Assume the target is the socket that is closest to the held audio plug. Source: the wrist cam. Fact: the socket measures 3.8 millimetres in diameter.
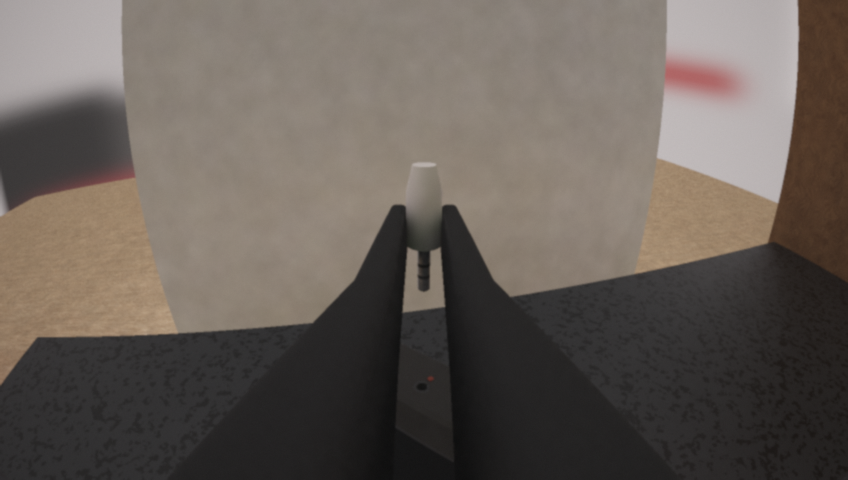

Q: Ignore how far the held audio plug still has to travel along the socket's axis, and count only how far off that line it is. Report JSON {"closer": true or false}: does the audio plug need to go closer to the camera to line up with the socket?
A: {"closer": true}

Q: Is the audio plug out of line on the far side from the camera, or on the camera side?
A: On the far side from the camera, 0.8 mm.

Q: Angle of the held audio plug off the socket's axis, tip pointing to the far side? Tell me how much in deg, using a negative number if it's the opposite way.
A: 0
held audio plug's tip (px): (423, 289)
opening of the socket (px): (422, 386)
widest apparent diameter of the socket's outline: 11 px
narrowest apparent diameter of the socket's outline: 8 px
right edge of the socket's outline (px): (427, 386)
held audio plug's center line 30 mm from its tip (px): (424, 186)
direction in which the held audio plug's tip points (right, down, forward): [0.00, 0.92, 0.39]
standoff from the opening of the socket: 37.7 mm
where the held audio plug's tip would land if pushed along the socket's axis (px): (423, 385)
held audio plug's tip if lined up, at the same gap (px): (421, 291)
